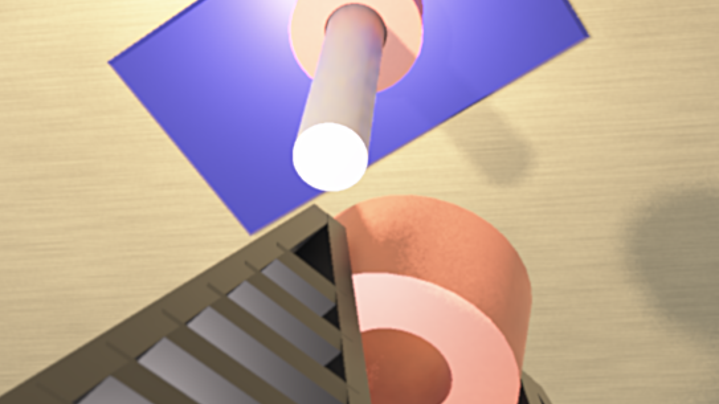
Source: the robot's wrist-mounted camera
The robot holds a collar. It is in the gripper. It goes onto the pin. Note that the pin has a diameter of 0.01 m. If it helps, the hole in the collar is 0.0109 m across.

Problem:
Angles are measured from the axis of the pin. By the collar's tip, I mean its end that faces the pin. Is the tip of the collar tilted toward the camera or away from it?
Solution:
toward
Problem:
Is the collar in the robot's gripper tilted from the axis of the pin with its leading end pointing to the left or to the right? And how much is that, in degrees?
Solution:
right, 8°
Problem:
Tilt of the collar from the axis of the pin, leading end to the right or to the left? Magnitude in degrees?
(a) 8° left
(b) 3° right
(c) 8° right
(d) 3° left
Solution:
c
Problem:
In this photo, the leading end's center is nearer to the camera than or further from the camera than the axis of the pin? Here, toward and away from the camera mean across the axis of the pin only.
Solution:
nearer
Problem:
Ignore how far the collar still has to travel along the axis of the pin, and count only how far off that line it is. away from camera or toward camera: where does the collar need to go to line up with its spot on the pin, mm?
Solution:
away from camera, 8.6 mm
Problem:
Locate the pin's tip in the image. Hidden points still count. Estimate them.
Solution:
[330, 157]
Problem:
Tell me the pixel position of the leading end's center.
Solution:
[417, 289]
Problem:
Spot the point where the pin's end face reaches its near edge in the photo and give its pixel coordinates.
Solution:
[333, 124]
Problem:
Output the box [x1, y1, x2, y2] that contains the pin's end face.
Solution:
[293, 124, 366, 190]
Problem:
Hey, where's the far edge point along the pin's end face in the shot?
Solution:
[326, 189]
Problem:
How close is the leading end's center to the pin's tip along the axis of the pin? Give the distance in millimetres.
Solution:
43.9 mm
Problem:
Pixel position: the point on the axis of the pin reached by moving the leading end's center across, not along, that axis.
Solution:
[292, 343]
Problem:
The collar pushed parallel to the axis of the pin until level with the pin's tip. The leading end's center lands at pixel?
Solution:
[425, 111]
